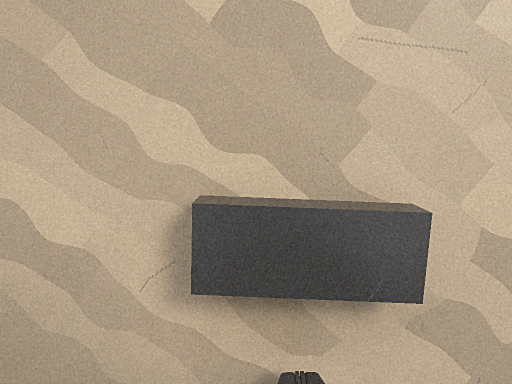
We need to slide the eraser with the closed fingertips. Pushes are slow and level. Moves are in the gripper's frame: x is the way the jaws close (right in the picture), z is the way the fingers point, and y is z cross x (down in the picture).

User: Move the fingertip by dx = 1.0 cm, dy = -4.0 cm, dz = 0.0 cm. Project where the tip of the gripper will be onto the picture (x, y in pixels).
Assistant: (335, 236)

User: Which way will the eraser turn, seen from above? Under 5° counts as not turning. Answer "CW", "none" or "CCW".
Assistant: CCW
